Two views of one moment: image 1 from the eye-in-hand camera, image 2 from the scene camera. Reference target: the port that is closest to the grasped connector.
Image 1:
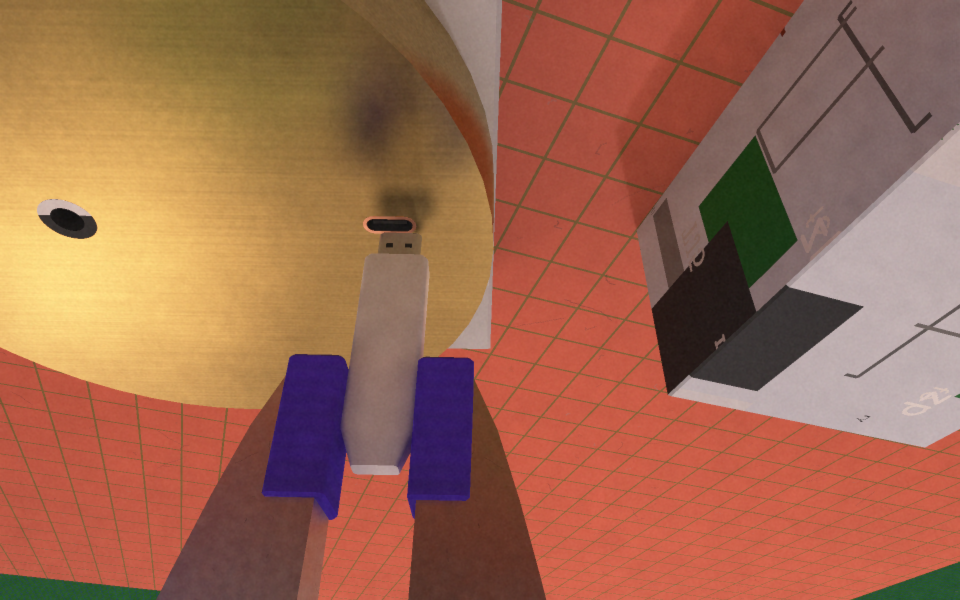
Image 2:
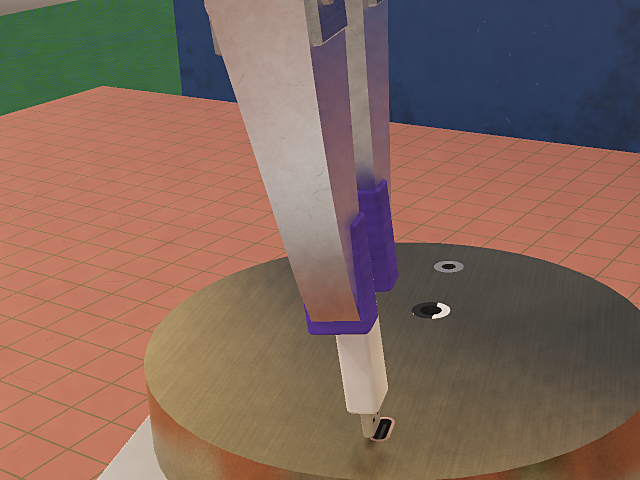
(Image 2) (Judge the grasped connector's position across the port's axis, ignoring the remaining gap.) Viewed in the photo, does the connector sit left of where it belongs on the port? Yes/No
Yes
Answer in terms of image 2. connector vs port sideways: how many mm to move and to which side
2.2 mm, right
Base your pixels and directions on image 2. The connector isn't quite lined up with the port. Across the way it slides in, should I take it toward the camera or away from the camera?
away
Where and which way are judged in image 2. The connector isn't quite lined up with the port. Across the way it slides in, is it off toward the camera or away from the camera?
toward
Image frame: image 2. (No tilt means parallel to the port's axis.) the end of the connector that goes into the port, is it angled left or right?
right
